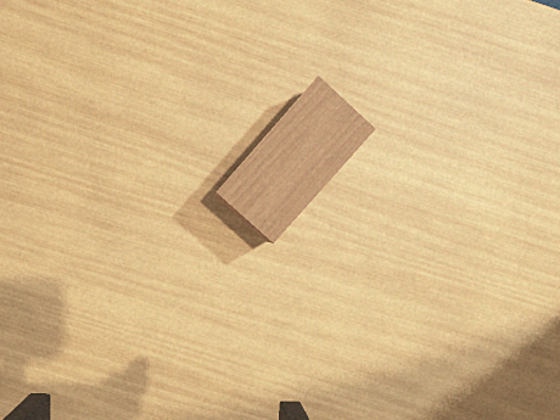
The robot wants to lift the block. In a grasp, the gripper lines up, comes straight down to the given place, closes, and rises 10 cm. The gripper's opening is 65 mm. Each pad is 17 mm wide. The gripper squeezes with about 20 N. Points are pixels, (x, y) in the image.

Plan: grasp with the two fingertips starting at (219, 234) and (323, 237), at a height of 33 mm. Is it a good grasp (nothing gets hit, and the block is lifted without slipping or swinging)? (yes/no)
no
